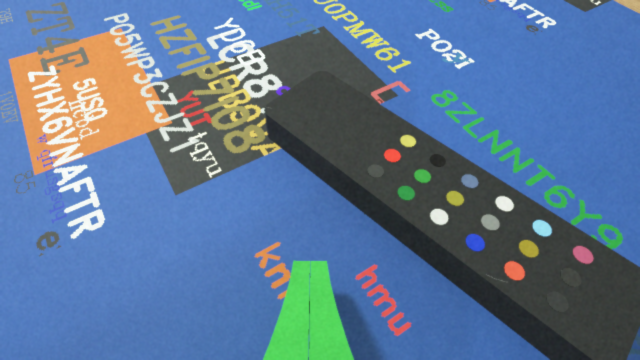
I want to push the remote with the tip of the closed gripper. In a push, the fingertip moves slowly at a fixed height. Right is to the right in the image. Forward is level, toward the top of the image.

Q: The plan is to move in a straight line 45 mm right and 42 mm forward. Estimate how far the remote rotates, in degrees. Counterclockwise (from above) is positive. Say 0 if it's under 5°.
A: -12

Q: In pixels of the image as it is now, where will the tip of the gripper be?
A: [411, 187]

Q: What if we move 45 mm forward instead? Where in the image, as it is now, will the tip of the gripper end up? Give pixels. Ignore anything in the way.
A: [311, 179]

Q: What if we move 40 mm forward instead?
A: [311, 189]

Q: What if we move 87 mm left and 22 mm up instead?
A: [44, 251]
